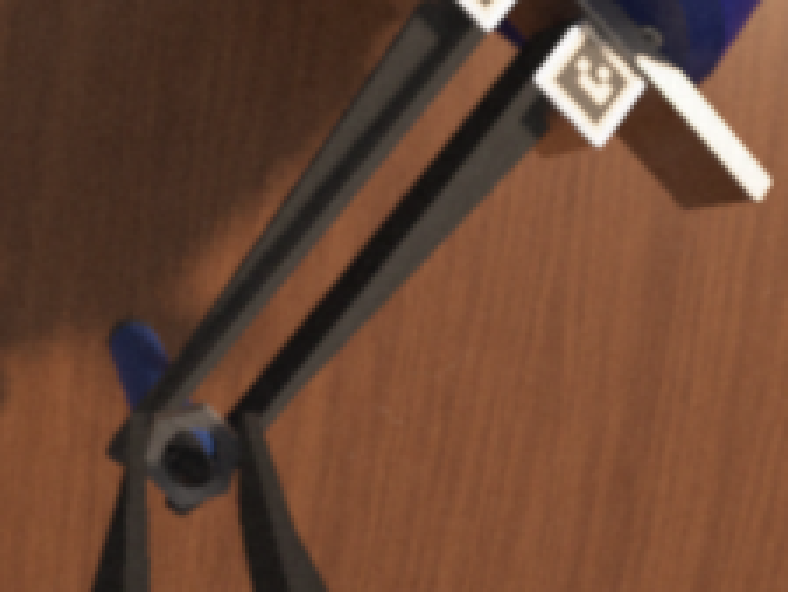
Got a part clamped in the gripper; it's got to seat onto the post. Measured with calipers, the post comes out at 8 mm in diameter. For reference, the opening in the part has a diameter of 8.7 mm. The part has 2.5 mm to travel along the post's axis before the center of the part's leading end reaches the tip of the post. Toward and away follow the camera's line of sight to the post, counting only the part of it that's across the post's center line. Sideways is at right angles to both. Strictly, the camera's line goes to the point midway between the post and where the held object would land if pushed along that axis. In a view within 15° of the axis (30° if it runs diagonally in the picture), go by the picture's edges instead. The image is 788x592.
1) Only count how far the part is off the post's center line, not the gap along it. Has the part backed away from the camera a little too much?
No
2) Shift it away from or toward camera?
Away
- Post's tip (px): [188, 474]
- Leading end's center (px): [189, 448]
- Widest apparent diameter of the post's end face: 51 px
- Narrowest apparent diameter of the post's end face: 48 px
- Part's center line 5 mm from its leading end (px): [191, 455]
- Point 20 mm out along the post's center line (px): [206, 515]
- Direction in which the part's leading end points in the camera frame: [-0.01, -0.14, 0.99]
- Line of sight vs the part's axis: 13°
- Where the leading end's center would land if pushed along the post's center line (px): [187, 443]
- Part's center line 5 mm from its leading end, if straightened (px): [194, 457]
